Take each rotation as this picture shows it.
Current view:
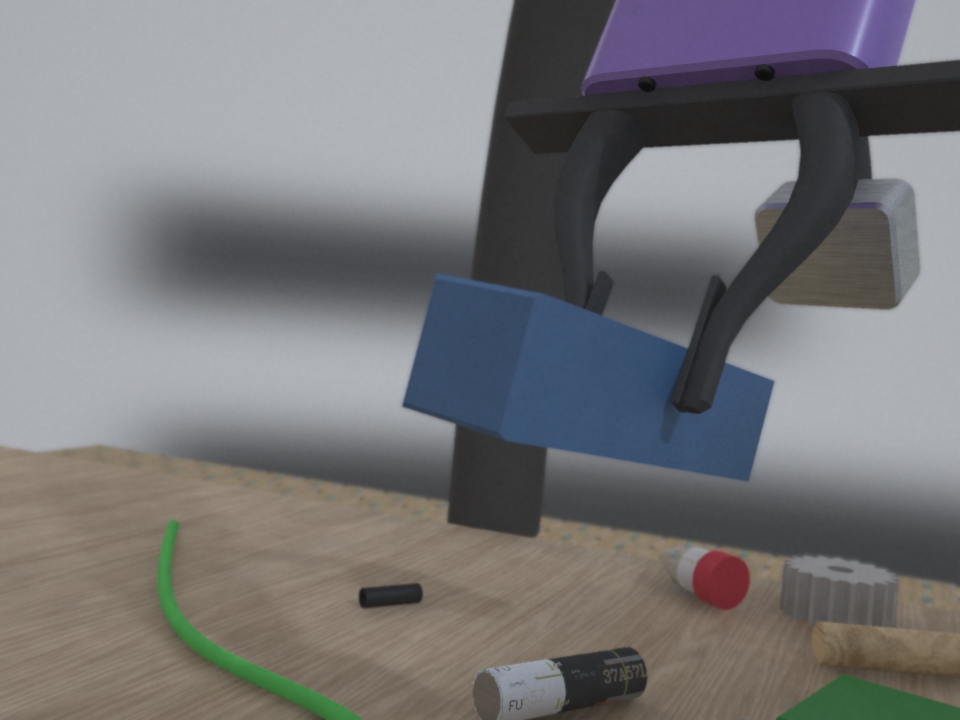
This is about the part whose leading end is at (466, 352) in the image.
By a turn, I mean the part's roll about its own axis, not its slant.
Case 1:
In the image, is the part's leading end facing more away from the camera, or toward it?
toward
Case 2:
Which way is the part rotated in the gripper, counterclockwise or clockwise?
clockwise
